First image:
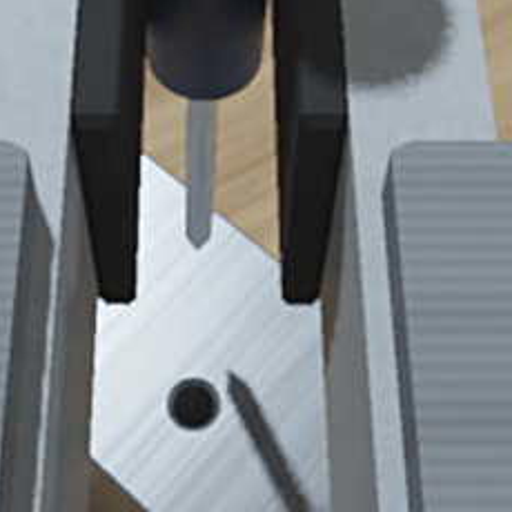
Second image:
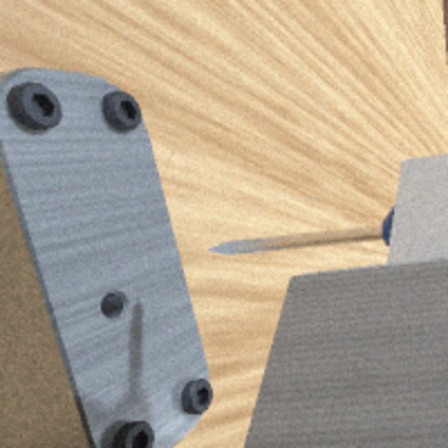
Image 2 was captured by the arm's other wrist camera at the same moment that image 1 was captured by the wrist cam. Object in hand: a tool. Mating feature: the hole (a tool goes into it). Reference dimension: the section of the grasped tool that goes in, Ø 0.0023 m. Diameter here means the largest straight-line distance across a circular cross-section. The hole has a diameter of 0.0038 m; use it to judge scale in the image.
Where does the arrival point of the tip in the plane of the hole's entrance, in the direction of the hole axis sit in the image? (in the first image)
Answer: (198, 306)
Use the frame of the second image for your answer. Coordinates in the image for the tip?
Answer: (209, 249)
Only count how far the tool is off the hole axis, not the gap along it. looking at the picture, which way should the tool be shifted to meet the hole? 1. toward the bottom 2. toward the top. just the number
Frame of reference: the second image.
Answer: 1
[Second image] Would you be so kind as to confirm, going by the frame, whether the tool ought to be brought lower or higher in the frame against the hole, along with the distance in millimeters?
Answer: Lower, 6.8 mm
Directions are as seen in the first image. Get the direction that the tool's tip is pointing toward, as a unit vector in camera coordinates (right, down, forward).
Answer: [-0.02, 0.59, 0.80]
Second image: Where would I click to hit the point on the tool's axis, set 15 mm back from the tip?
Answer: (300, 240)
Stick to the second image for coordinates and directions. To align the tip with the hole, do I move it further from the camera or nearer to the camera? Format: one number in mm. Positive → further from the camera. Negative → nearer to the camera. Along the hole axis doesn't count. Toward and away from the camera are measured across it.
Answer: -5.8
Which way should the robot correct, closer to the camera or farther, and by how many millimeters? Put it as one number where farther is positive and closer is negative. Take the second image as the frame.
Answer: -5.8 mm
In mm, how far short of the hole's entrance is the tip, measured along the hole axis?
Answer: 11.8 mm
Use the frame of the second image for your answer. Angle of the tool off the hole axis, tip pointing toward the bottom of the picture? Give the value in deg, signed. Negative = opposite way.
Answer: -1
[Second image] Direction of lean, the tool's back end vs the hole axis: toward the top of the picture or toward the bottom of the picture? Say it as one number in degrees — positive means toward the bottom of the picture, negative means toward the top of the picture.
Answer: 1
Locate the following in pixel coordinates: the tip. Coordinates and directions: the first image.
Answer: (197, 250)
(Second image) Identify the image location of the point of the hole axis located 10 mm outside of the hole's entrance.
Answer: (176, 299)
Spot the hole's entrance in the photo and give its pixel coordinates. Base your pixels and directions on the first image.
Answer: (193, 404)
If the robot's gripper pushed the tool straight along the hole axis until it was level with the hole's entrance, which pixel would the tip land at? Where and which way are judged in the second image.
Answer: (141, 257)
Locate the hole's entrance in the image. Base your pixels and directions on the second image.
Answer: (115, 305)
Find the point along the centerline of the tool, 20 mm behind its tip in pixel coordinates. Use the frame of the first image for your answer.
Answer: (201, 131)
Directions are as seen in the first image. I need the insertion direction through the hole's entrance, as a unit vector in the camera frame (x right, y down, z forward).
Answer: [0.00, 0.60, 0.80]
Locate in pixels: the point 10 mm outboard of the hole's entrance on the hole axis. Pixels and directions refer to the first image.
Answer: (192, 362)
